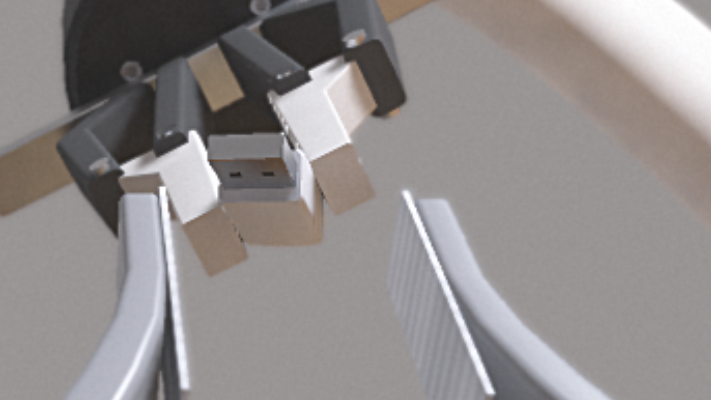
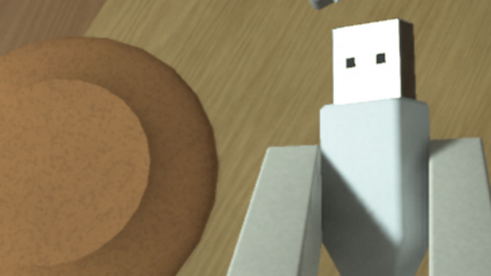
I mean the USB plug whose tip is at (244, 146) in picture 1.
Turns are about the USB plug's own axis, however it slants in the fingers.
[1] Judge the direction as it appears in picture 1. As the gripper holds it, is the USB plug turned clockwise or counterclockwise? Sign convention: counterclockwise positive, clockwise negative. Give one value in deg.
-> -27
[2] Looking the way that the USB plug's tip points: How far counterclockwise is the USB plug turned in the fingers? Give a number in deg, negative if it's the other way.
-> 27
